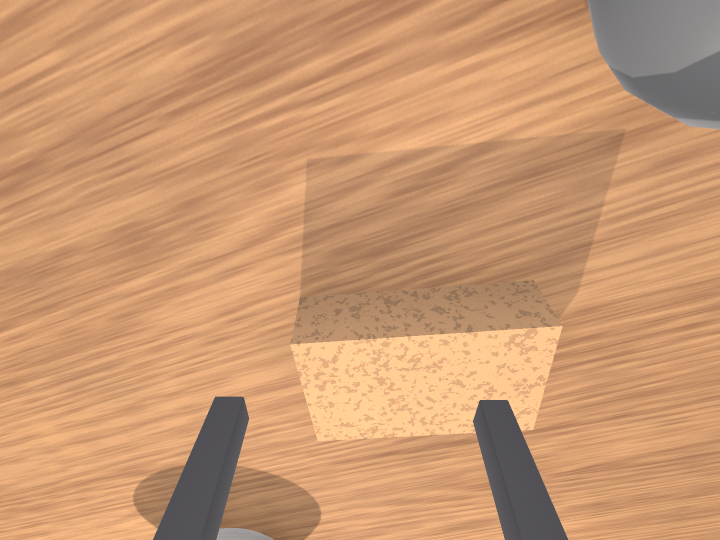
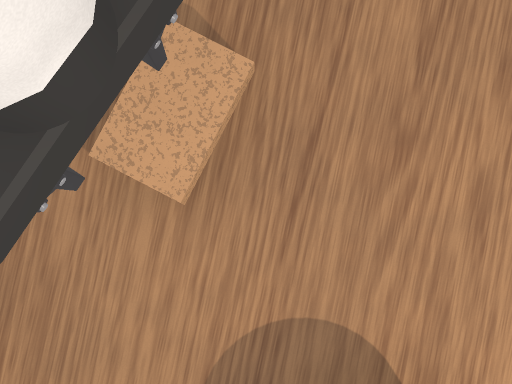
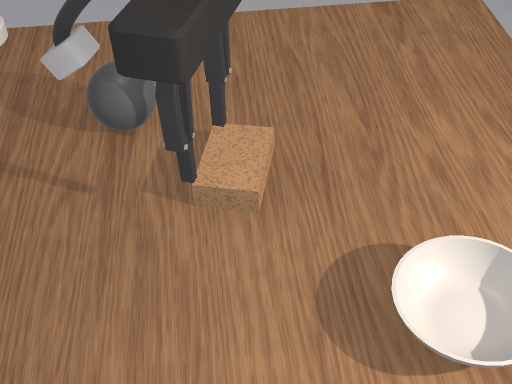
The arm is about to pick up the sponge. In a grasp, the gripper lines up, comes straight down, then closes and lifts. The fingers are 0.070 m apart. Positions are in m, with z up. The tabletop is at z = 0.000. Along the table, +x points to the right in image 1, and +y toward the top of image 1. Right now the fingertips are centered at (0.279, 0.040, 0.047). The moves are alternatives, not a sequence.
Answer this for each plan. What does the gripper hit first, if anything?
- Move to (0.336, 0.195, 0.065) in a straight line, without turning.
The ball
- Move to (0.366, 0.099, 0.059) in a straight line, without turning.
Nothing
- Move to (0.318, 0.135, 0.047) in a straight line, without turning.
The ball
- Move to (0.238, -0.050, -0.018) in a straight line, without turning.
The sponge
